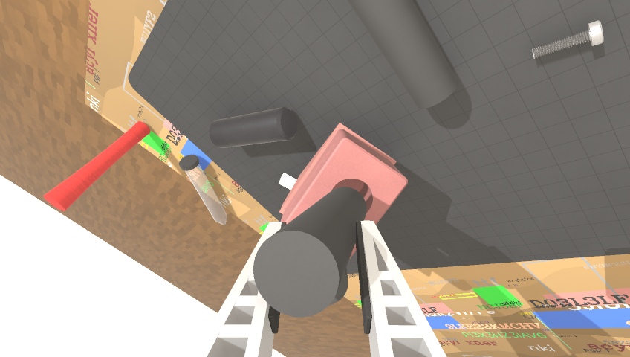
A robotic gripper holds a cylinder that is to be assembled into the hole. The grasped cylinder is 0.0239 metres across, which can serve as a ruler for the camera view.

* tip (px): (344, 208)
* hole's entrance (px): (351, 199)
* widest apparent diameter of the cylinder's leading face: 44 px
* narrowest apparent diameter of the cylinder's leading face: 42 px
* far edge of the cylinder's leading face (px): (348, 229)
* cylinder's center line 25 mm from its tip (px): (337, 218)
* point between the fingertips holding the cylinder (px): (321, 230)
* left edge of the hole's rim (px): (330, 202)
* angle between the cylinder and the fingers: 34 degrees
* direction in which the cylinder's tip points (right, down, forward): [0.23, -0.10, 0.97]
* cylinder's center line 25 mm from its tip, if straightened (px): (347, 226)
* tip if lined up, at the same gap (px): (352, 206)
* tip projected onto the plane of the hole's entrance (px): (343, 201)

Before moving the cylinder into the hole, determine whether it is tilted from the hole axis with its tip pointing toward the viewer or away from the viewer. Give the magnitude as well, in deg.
10 degrees away

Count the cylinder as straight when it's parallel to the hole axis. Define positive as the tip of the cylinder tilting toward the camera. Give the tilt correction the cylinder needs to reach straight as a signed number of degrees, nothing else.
10

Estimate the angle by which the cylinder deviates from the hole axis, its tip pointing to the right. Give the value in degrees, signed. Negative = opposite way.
9

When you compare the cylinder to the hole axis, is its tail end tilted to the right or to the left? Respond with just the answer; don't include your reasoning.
left
